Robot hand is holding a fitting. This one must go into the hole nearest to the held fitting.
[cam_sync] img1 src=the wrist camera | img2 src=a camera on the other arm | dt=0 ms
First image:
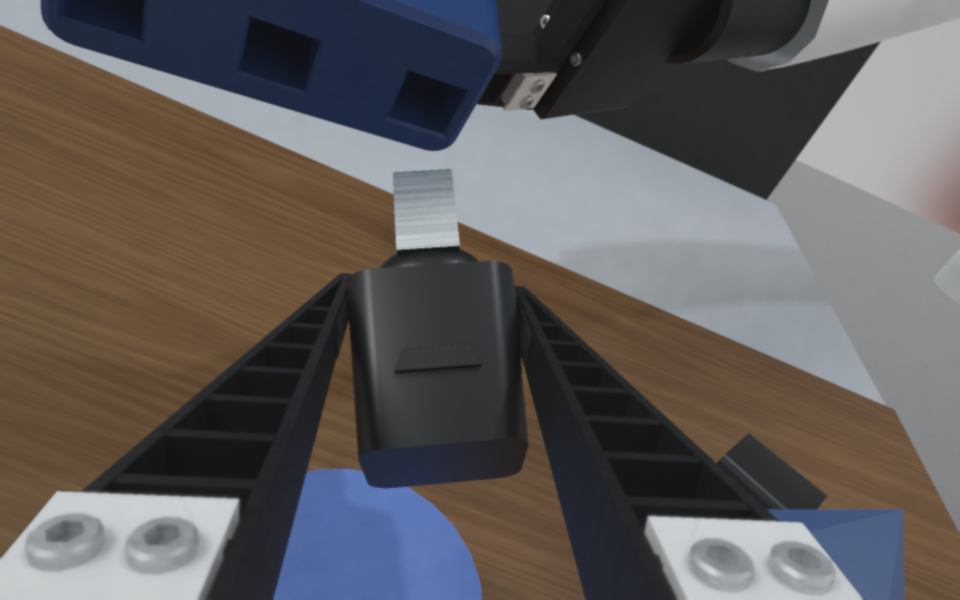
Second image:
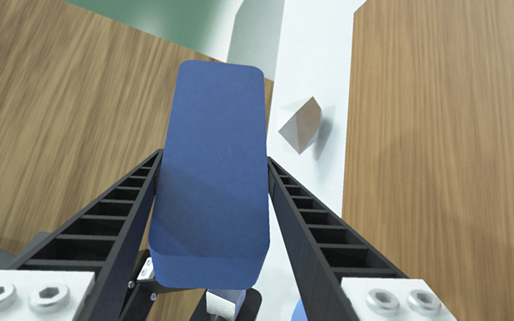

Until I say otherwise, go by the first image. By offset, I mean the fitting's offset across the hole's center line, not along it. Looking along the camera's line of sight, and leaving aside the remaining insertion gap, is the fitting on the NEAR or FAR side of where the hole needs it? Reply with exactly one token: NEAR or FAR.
FAR
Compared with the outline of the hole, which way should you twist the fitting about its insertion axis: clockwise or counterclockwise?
Twist it clockwise.
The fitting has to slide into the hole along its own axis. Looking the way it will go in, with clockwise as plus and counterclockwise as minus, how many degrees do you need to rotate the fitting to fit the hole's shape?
+24°
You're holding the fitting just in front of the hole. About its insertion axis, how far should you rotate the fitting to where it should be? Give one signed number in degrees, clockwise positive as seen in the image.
+24°
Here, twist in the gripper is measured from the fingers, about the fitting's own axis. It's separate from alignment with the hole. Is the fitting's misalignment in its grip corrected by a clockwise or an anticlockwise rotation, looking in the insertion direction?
Clockwise
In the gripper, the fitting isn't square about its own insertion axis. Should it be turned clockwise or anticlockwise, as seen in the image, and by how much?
clockwise, 5°
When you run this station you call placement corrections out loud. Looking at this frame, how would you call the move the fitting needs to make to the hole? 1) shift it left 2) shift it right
2
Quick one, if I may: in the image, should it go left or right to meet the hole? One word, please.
right
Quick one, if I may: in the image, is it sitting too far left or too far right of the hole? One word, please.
left
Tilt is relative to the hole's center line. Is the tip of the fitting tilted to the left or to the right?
The tip is tilted to the left.
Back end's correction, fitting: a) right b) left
b
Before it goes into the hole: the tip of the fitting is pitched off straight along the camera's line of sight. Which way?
Toward the lens
